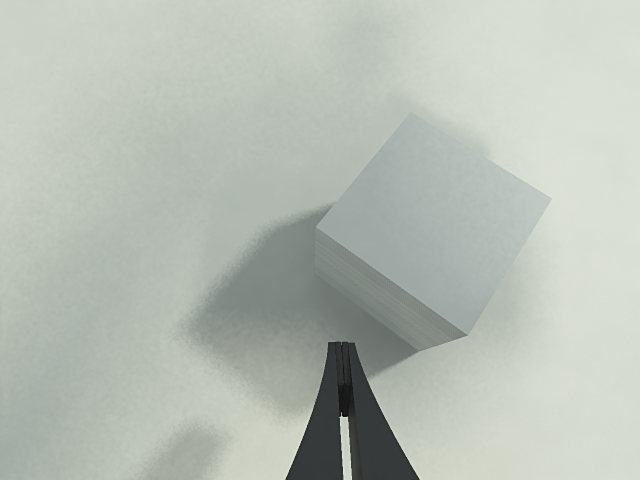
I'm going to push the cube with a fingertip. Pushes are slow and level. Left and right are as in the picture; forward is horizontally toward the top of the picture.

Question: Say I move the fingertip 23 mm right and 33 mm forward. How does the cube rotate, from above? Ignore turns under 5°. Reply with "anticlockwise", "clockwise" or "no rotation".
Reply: no rotation
